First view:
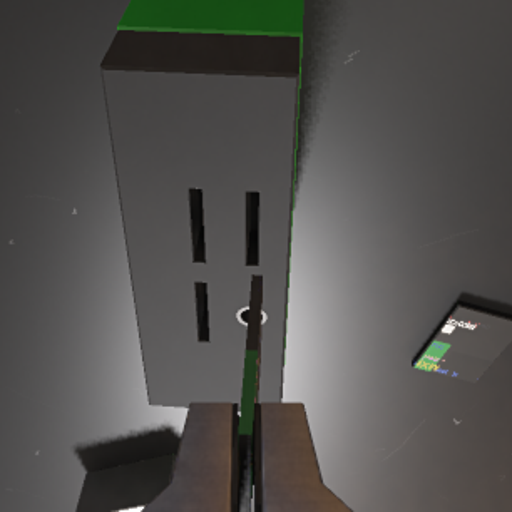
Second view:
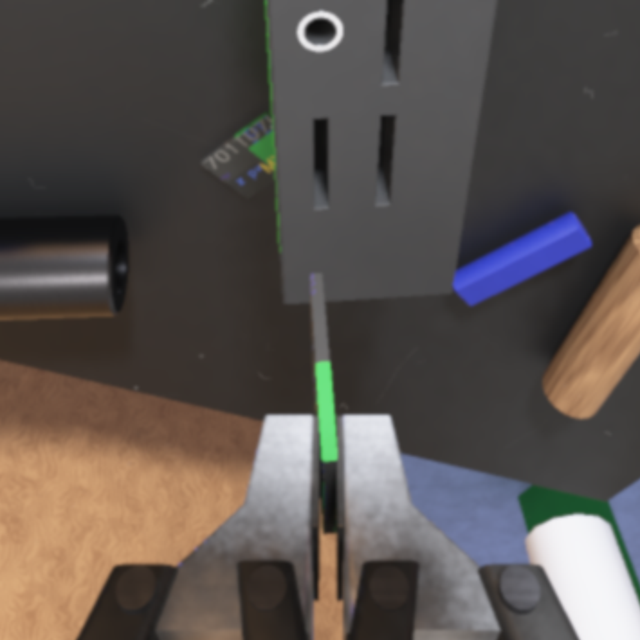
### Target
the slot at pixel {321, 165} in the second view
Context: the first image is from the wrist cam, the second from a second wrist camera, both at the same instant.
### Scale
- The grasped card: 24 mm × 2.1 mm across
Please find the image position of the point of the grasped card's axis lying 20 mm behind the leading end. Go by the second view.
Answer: (324, 420)
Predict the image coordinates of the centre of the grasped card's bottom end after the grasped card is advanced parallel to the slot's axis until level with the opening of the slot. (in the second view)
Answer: (306, 193)
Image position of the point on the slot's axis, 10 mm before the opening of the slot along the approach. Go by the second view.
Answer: (324, 198)
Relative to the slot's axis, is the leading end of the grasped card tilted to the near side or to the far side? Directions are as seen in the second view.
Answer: Near side
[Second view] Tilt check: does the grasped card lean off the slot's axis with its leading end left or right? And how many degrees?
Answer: 1° right
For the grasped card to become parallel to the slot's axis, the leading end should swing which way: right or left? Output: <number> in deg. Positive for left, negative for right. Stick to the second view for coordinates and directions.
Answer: 1
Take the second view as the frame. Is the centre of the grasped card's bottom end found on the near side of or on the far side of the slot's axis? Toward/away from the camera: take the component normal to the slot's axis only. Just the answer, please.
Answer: Far side
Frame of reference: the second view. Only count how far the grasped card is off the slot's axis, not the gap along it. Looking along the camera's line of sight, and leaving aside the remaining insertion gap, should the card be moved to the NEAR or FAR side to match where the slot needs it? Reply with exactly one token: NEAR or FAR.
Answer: NEAR
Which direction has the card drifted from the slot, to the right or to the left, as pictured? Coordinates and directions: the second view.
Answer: It has drifted to the left.
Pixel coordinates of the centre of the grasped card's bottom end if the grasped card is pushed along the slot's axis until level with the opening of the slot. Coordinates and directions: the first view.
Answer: (265, 207)
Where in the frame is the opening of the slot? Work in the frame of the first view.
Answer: (252, 230)
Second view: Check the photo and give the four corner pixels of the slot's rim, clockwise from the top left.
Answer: (313, 119), (328, 118), (328, 207), (314, 208)
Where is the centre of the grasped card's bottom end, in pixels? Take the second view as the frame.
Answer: (316, 315)
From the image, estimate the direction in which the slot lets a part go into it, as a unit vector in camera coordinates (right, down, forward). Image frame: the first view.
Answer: [0.08, -0.56, 0.83]
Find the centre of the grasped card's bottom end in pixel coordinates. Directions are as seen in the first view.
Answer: (256, 316)
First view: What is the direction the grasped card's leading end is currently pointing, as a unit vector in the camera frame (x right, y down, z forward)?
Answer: [0.07, -0.53, 0.84]
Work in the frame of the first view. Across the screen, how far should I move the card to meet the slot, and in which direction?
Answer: 3 mm to the left
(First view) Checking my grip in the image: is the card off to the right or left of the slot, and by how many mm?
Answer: Right, 3 mm
